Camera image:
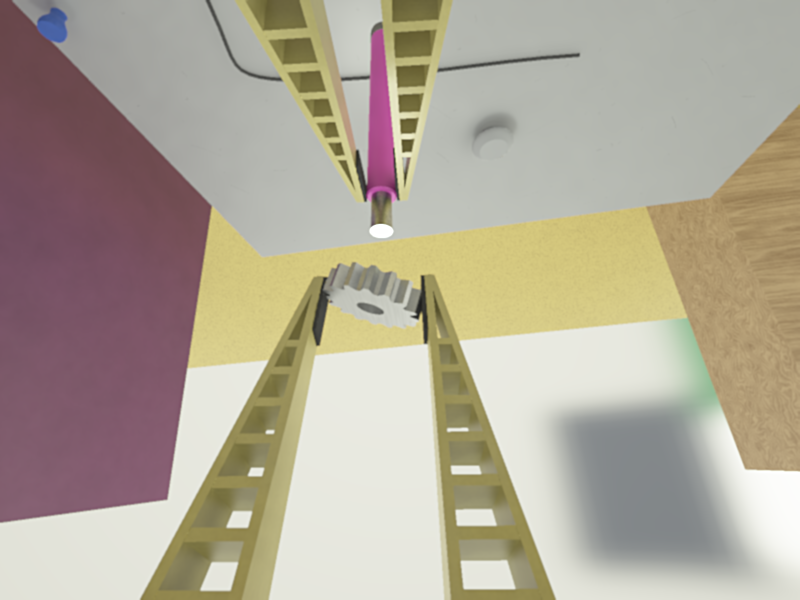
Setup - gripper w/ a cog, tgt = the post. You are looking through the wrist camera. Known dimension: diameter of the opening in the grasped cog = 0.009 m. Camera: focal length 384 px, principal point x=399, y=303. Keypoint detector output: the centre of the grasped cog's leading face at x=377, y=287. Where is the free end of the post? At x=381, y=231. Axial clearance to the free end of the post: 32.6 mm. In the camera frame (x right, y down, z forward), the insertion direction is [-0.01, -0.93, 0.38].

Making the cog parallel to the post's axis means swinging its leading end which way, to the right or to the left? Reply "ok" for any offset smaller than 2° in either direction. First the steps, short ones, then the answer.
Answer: Leading end at x=377, y=287
10 mm back along its center line: x=368, y=315
If it were straight, that would be at x=376, y=316
The difference has a component of 8.9 px to the left
At about 3.24 px/mm, that's 8.9 / 3.24 = 2.7 mm
Its rear end leans asin(2.7 / 10) = 16° that way, so its leading end points to the right
Final answer: left

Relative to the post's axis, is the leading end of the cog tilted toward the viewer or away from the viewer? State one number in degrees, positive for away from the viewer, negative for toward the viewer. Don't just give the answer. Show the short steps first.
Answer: Leading end at x=377, y=287
10 mm back along its center line: x=368, y=315
If it were straight, that would be at x=376, y=316
The difference has a component of 0.4 px away from the viewer
At about 1.12 px/mm, that's 0.4 / 1.12 = 0.4 mm
Its rear end leans asin(0.4 / 10) = 2° that way, so its leading end points toward the viewer
Final answer: -2

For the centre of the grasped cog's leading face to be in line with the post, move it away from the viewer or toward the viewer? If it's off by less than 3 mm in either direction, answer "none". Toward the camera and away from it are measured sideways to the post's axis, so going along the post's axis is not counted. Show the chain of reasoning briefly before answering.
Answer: Leading end at x=377, y=287, post at x=381, y=231
Gap along the axis ≈ 32.6 mm
Pushed straight on, it lands at x=378, y=202
Its miss has a component of 28.6 px toward the viewer
Scale that way ≈ 1.57 px/mm
Offset = 28.6 / 1.57 = 18.2 mm
Final answer: away

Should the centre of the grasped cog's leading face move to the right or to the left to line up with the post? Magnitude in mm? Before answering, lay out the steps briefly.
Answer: Leading end at x=377, y=287, post at x=381, y=231
Gap along the axis ≈ 32.6 mm
Pushed straight on, it lands at x=378, y=202
Its miss has a component of 3.2 px to the left
Scale that way ≈ 2.69 px/mm
Offset = 3.2 / 2.69 = 1.2 mm
Final answer: 1.2 mm right

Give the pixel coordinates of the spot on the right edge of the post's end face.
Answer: x=392, y=231

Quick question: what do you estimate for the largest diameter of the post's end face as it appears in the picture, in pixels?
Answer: 22

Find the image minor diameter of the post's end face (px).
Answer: 12

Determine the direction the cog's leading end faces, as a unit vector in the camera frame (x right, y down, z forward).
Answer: [0.27, -0.90, 0.34]

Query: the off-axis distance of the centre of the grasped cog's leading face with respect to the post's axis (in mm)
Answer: 18.3
